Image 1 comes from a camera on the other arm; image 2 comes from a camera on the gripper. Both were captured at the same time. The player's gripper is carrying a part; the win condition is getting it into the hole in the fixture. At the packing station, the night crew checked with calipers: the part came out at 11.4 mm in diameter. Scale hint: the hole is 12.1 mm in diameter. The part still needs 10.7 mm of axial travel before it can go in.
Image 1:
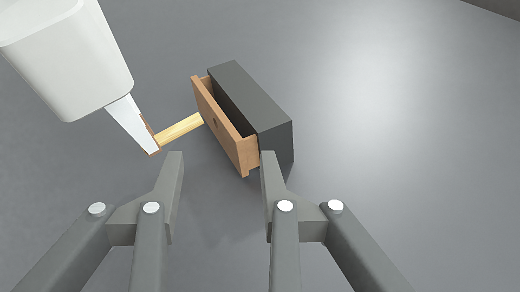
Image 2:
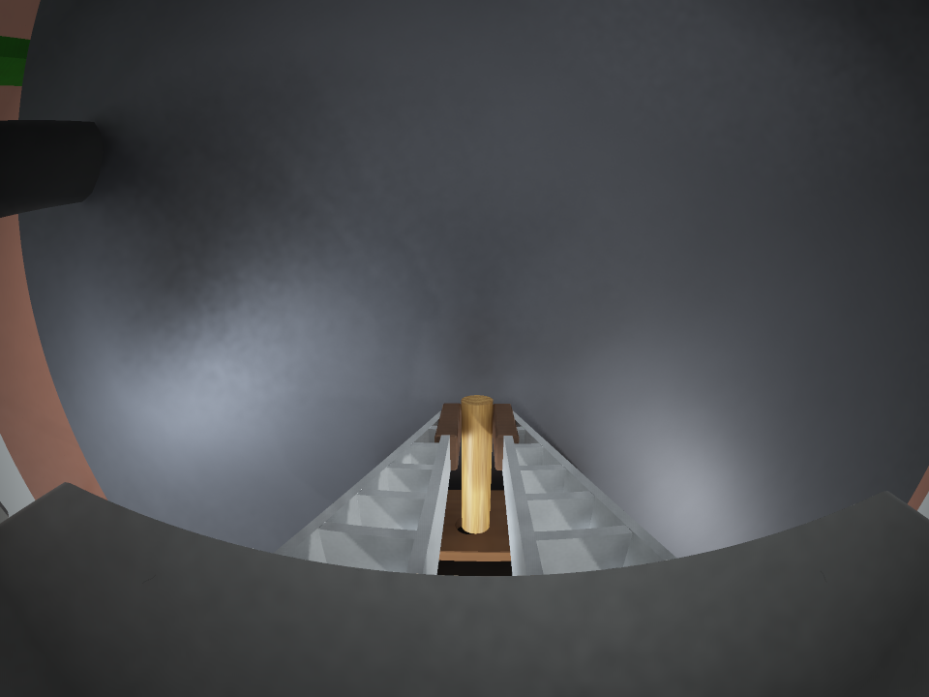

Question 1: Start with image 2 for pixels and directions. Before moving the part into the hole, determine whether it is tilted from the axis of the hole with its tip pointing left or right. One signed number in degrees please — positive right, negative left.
0

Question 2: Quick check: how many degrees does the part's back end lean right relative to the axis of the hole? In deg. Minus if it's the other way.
0

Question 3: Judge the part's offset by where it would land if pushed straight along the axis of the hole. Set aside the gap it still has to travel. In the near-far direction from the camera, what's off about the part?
It's too near the camera.

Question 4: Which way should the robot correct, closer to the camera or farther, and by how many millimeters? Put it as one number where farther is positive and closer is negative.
+10.0 mm

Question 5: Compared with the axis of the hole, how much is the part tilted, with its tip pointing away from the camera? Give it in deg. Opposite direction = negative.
-10

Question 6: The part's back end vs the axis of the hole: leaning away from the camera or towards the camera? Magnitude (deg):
10 degrees away

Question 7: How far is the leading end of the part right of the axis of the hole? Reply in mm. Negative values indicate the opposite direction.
3.0
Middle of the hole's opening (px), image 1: (215, 124)
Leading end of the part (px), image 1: (201, 117)
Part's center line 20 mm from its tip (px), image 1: (180, 128)
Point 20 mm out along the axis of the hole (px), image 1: (194, 132)
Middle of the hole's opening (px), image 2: (468, 524)
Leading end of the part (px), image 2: (475, 525)
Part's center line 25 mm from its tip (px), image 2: (476, 475)
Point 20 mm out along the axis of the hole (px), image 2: (468, 493)
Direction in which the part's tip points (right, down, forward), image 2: [0.00, 0.98, 0.19]
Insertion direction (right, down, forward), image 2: [0.00, 0.93, 0.37]
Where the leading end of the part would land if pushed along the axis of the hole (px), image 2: (475, 541)
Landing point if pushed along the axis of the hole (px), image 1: (212, 113)

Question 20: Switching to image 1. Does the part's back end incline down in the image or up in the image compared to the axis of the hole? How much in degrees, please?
8 degrees down
